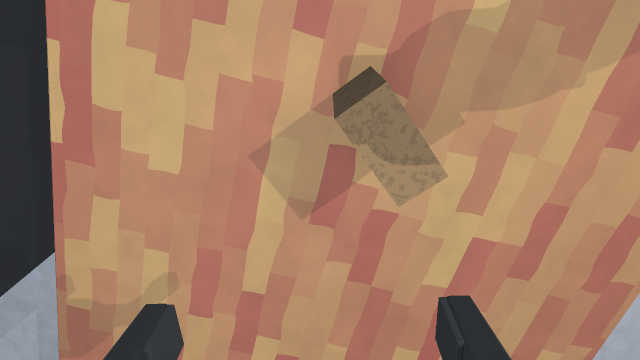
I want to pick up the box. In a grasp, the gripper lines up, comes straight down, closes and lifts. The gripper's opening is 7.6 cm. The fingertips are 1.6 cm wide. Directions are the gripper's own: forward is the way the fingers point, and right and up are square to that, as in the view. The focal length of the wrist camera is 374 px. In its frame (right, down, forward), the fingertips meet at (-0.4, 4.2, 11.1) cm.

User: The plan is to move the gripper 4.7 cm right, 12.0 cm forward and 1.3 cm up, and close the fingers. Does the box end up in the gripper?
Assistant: No.
